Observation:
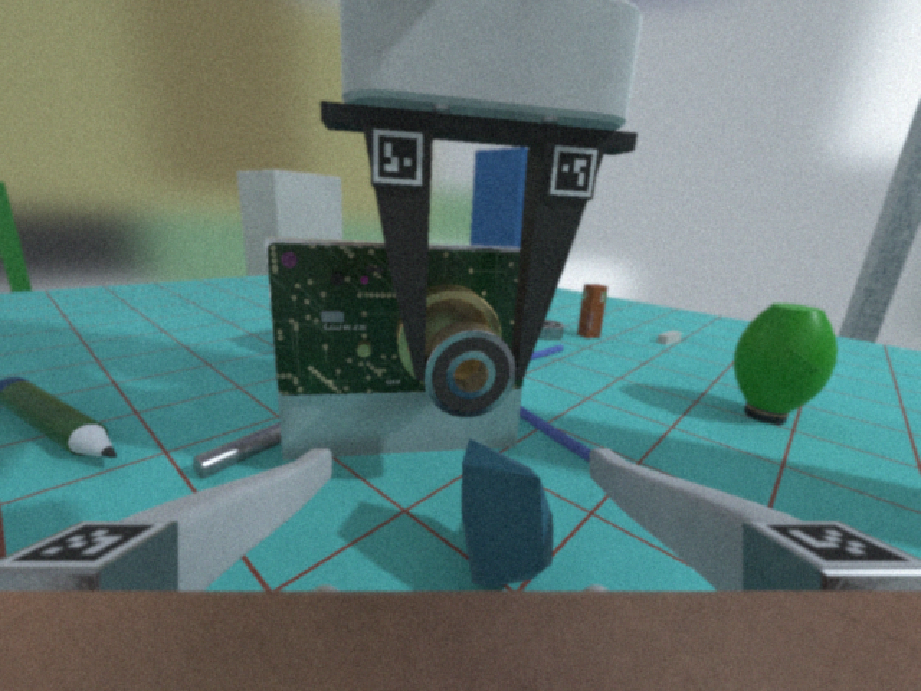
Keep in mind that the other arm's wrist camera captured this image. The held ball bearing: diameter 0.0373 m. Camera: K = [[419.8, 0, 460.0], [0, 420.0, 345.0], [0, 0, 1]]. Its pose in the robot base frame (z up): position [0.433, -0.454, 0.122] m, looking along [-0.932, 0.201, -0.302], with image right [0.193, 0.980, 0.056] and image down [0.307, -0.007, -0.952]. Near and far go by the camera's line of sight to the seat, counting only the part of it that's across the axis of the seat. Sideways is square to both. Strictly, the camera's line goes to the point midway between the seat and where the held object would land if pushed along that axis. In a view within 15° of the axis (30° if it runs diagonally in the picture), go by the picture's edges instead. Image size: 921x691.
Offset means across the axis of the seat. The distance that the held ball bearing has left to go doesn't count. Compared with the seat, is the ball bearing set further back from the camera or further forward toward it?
Further back
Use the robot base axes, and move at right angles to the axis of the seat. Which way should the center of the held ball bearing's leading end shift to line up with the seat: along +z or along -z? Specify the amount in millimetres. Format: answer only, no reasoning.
6.1 mm +z
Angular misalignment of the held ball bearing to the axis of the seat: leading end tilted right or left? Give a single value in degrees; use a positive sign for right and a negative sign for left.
-1.1
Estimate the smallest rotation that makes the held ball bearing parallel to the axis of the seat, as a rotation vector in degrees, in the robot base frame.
[0, 0, -1]
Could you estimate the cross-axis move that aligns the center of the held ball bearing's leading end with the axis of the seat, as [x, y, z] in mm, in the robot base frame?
[0.0, -3.7, 6.1]
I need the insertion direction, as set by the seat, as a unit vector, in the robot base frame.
[-1.00, 0.00, 0.00]
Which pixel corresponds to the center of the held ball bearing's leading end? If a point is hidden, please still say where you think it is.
[463, 363]
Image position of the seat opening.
[451, 342]
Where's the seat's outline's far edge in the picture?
[470, 376]
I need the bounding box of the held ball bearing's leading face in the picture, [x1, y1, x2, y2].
[420, 321, 505, 403]
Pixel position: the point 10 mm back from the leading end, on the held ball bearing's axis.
[469, 372]
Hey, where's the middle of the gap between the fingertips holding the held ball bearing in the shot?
[468, 377]
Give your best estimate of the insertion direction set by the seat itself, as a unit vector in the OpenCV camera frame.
[-0.19, -0.31, 0.93]
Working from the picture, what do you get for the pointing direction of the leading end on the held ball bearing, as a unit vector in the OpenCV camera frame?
[-0.21, -0.30, 0.93]
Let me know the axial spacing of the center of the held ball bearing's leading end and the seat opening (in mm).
10.9
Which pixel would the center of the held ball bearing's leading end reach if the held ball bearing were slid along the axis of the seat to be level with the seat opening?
[458, 355]
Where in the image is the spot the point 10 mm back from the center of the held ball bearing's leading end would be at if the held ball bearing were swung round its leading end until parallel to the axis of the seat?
[468, 372]
